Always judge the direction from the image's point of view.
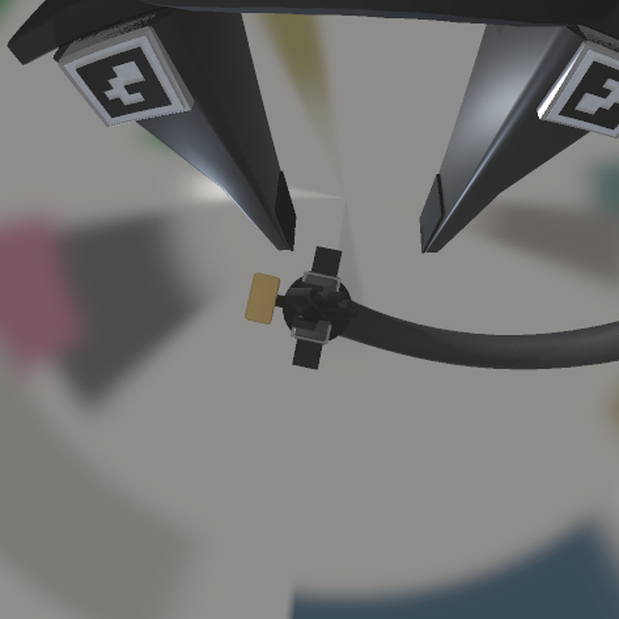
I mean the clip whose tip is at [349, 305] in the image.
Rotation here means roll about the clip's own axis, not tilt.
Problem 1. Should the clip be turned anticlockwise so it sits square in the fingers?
yes
